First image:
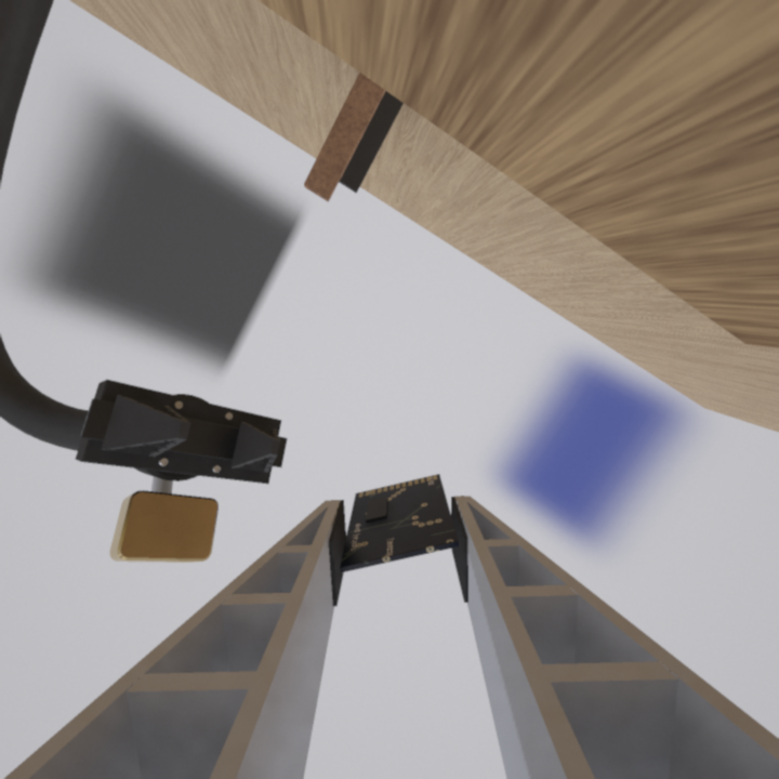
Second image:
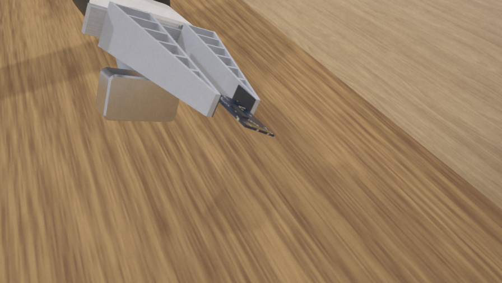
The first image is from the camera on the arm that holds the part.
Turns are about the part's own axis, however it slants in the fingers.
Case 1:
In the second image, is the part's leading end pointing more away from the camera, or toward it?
Toward
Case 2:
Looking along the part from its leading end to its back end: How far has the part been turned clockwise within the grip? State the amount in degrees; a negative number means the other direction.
11.9
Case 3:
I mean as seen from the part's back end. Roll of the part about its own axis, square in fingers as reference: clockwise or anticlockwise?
Anticlockwise
